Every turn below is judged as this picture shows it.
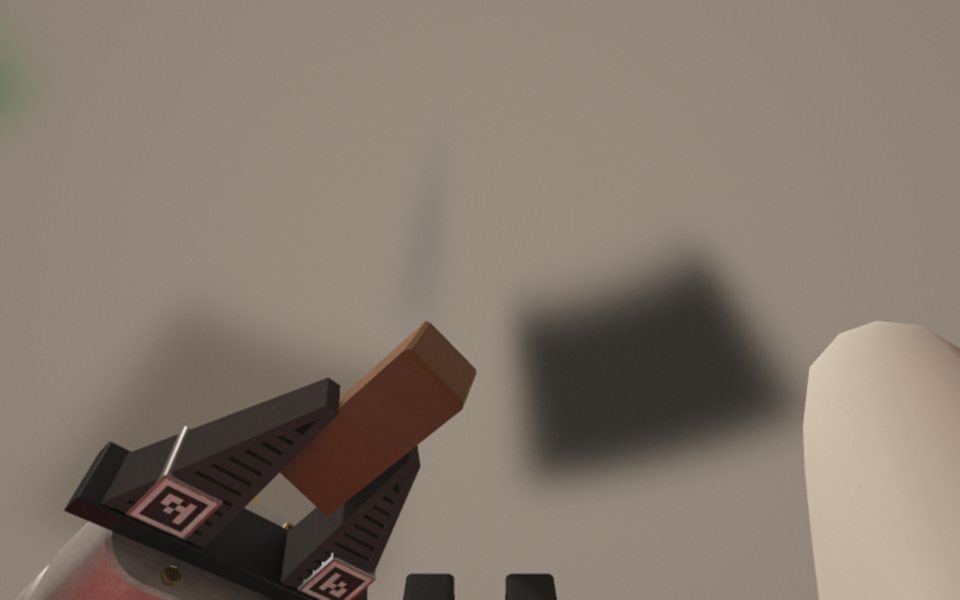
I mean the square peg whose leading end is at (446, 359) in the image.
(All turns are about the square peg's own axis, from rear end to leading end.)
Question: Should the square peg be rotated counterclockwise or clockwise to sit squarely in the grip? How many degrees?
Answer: Counterclockwise, 20°
